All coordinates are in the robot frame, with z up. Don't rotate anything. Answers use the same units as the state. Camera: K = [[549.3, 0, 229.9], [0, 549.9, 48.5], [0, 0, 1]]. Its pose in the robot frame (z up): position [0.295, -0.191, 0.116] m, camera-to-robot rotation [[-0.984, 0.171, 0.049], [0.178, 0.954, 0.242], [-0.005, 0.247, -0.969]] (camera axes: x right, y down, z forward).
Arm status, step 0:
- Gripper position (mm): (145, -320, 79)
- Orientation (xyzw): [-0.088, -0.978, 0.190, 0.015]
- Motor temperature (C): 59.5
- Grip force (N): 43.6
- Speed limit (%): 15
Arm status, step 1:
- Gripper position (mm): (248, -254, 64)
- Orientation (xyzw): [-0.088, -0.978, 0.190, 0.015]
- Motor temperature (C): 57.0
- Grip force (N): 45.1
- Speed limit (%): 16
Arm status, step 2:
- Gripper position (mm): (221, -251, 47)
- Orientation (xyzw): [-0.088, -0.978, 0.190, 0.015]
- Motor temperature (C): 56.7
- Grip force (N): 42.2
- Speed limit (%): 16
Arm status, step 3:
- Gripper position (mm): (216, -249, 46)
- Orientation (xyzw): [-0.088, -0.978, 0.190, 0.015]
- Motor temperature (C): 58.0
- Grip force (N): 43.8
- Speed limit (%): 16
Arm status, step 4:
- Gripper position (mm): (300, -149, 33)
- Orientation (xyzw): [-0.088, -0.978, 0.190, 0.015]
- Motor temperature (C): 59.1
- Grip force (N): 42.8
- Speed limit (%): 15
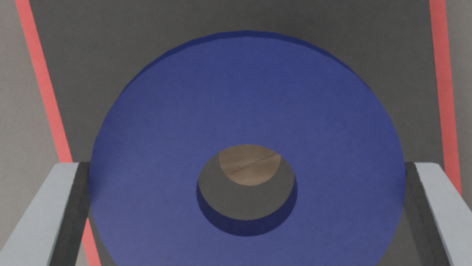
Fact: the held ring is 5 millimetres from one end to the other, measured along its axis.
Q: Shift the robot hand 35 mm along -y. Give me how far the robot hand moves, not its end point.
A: (0, -35, 0)

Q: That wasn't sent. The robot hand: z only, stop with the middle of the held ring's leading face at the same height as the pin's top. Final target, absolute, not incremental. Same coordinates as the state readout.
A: (300, -149, 27)
